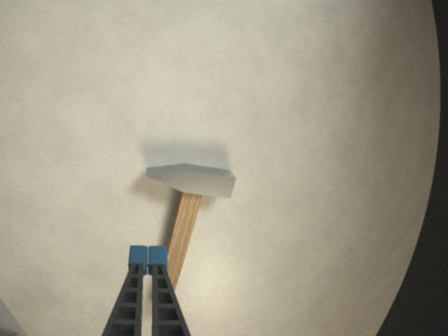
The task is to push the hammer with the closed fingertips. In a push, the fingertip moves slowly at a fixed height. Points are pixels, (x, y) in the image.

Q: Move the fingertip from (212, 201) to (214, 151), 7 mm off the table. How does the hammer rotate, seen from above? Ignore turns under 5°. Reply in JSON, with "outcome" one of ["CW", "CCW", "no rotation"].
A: {"outcome": "CCW"}
